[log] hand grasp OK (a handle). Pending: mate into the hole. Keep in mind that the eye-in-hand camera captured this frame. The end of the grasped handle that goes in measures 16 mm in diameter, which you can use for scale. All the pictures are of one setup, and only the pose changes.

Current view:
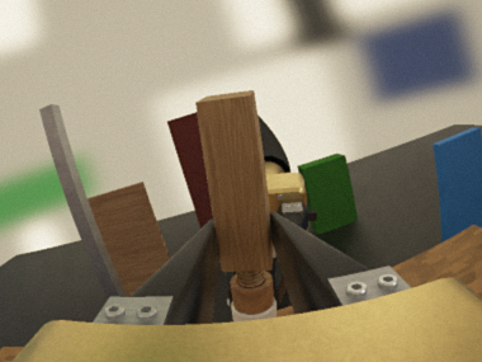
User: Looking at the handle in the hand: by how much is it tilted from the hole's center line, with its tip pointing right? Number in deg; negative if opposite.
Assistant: 1
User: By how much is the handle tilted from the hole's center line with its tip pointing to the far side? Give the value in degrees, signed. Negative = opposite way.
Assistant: 8
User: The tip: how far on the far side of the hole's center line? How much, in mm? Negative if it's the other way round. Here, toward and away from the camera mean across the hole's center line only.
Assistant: -9
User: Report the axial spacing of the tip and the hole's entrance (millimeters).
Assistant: 6 mm

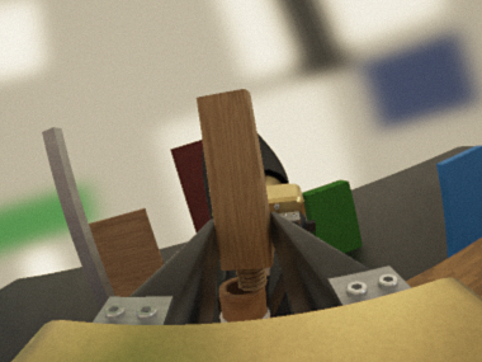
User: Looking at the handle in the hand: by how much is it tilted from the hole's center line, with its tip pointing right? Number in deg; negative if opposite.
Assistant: 1
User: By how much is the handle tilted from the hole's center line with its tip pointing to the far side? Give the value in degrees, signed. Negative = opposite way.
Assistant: 1
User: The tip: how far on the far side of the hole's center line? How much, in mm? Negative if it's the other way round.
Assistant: 0
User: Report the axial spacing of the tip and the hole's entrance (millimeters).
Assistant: 0 mm

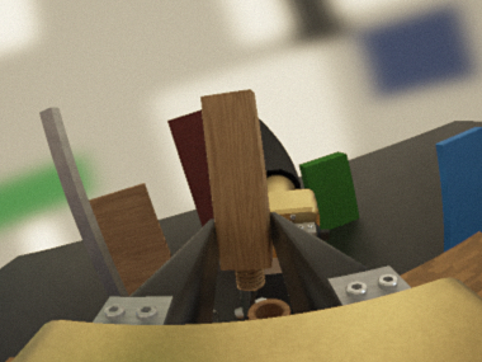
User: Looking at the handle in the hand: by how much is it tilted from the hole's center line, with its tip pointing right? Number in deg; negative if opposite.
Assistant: -1
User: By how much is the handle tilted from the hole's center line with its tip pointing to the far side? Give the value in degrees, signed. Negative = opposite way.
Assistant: -3
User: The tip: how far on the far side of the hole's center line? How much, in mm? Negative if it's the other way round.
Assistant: -5
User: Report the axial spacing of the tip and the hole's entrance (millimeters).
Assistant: 25 mm

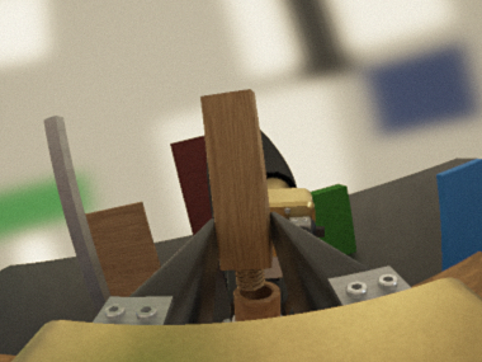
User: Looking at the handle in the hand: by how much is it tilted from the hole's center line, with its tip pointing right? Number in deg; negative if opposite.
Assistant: 3
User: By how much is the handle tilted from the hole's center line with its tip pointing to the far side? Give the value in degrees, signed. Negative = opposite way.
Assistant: 3
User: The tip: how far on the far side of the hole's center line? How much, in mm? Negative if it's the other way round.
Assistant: 2
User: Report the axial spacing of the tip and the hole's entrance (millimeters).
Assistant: 3 mm

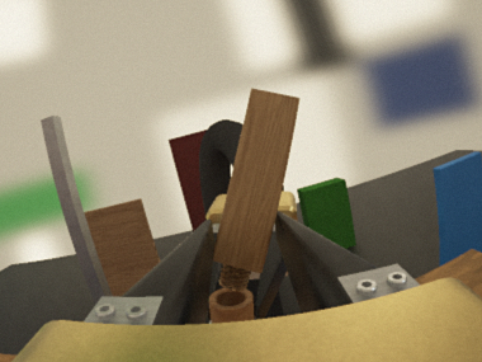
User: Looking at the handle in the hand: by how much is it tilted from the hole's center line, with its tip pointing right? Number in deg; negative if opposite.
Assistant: -17
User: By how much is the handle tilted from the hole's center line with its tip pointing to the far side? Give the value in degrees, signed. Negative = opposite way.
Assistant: -1
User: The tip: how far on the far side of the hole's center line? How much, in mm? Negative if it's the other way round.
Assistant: -5
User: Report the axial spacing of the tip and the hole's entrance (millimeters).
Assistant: 11 mm

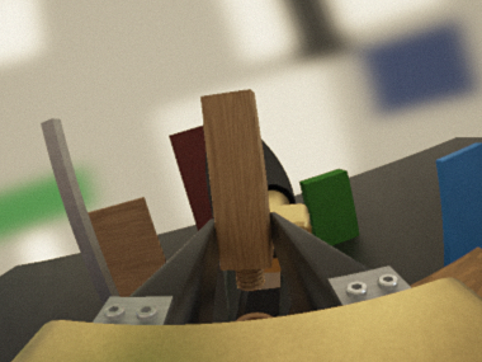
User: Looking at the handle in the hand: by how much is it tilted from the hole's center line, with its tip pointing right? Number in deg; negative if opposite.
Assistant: 0
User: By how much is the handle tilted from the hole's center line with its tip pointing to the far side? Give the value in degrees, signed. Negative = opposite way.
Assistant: 0
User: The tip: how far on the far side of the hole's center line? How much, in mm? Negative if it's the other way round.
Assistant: 0
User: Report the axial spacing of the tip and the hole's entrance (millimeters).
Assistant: 29 mm

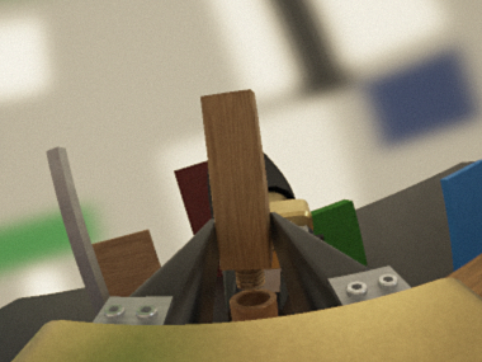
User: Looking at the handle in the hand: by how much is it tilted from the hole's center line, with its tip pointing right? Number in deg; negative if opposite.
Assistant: -1
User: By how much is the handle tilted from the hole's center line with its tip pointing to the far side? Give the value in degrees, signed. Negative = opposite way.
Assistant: 7
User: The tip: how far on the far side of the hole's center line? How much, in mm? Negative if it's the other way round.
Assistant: 5
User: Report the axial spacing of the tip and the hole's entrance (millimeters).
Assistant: 6 mm

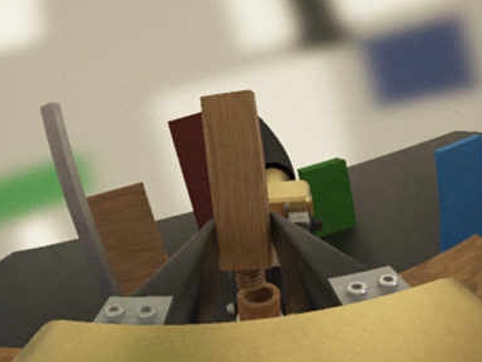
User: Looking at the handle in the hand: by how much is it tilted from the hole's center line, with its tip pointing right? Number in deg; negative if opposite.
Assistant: 1
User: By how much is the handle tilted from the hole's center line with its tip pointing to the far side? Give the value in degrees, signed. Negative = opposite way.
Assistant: -2
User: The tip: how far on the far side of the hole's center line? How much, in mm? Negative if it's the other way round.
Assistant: -7
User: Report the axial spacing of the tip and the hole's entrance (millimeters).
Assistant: 12 mm
